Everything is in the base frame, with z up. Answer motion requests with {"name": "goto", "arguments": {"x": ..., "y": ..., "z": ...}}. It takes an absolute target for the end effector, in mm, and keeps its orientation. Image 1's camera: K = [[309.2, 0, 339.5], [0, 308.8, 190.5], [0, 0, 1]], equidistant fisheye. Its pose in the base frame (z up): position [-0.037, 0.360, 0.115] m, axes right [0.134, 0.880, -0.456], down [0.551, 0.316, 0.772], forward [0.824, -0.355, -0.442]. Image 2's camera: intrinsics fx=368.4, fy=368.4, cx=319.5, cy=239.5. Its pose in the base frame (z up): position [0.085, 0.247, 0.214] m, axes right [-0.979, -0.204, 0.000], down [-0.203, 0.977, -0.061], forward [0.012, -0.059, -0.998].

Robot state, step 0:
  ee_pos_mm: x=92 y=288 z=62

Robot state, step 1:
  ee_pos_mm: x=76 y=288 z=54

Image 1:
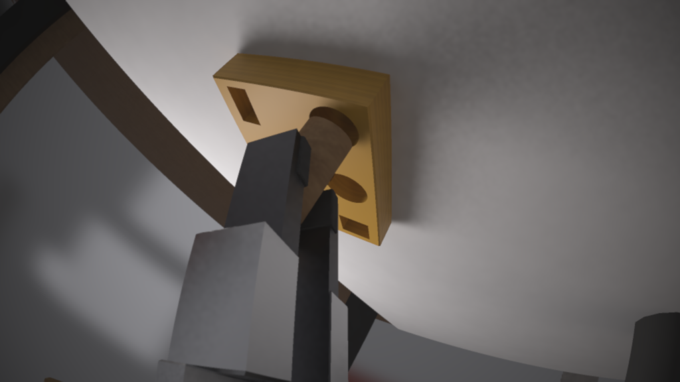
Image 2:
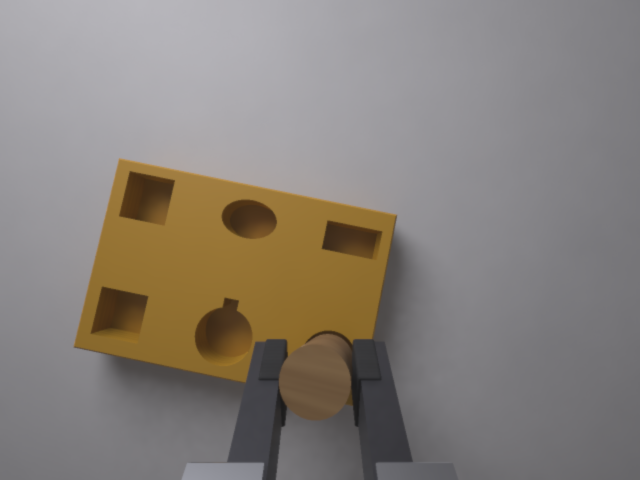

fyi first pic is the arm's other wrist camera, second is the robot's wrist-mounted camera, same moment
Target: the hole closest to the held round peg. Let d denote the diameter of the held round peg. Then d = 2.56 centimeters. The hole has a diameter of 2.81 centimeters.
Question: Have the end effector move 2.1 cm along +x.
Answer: {"name": "goto", "arguments": {"x": 97, "y": 288, "z": 54}}
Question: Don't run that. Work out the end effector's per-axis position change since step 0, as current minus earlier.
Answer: x=-16 y=0 z=-8
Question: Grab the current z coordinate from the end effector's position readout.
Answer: 54
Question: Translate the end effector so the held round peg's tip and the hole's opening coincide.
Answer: {"name": "goto", "arguments": {"x": 76, "y": 288, "z": 50}}
